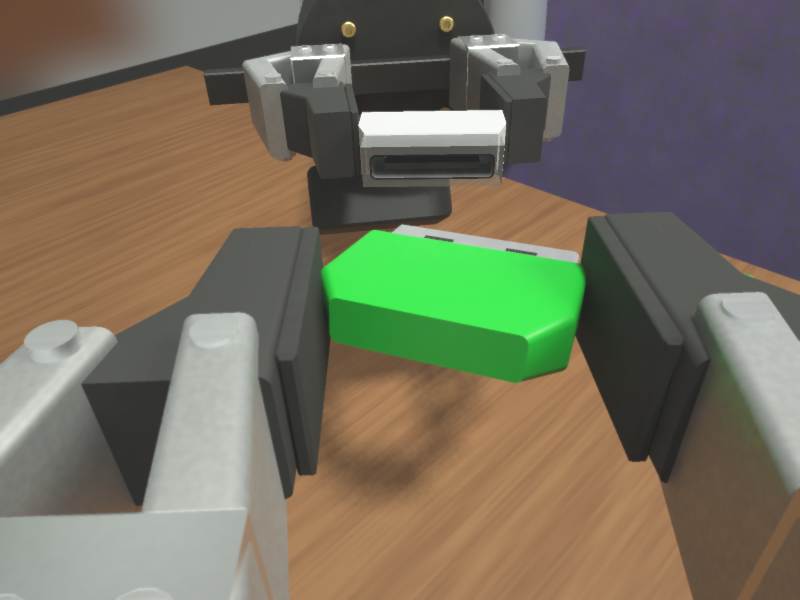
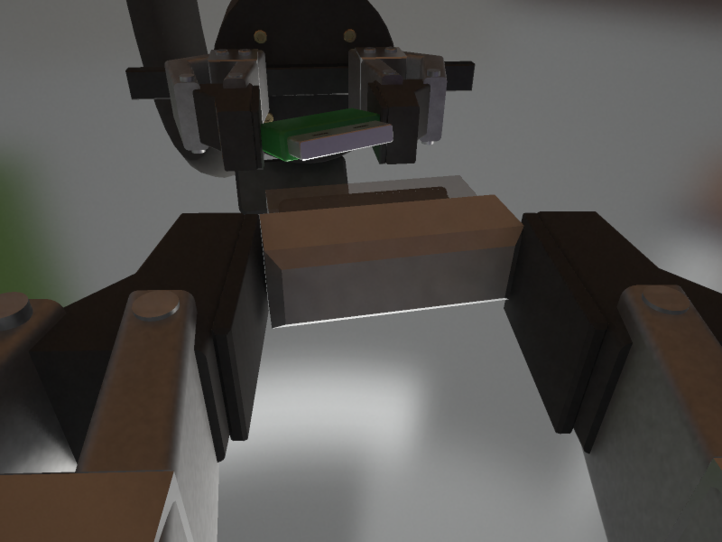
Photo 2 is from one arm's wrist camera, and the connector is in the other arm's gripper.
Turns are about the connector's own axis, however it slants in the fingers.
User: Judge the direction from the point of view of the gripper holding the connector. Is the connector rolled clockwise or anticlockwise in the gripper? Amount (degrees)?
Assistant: 4.1° clockwise

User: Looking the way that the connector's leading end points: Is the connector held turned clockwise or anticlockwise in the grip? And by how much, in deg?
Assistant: 4.1° clockwise

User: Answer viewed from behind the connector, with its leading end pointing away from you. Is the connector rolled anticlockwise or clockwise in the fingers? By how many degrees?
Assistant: 4.1° clockwise
